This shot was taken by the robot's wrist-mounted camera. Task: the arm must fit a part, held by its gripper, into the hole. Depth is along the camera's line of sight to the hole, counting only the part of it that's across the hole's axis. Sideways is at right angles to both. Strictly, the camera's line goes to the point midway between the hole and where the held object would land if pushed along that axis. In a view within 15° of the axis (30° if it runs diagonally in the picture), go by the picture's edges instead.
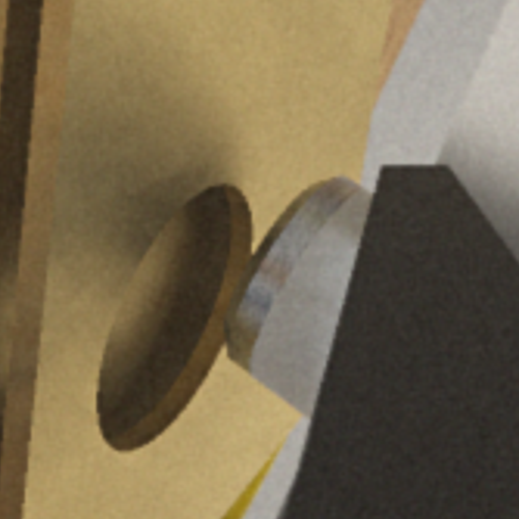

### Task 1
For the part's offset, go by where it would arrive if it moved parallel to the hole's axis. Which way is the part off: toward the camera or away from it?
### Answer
Away from the camera, 5.3 mm.

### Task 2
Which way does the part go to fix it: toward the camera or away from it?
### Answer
Toward the camera, 5.3 mm.

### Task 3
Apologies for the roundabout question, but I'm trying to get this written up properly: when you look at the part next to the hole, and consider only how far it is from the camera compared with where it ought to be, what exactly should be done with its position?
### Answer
Move it closer to the camera

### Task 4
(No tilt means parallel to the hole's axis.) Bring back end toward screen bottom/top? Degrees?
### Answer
Toward screen top, 12°

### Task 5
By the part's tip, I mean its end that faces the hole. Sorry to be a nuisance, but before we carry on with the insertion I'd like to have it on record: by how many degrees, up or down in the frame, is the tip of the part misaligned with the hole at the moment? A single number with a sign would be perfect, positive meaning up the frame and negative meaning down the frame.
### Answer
+12°

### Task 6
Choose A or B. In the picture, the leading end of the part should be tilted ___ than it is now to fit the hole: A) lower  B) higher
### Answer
A

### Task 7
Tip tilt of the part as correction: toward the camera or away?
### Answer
As correction, the tip should be tilted 7° away from the camera.

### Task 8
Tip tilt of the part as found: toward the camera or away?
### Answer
As found, the tip is tilted 7° toward the camera.

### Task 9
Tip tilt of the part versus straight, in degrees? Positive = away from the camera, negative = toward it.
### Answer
-7°

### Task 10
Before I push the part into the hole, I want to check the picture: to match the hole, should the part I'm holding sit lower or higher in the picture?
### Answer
lower

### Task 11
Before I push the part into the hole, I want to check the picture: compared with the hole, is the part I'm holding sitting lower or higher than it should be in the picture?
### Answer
higher

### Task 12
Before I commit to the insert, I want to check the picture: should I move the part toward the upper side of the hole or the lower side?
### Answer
Move it toward the lower side in the picture.
